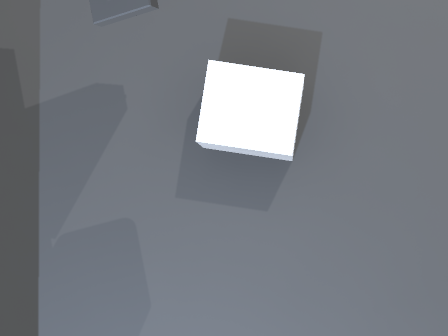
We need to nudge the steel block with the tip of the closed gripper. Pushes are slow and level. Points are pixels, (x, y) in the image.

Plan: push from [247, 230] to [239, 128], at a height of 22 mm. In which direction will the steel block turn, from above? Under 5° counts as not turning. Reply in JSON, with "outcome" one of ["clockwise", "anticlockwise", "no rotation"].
{"outcome": "clockwise"}
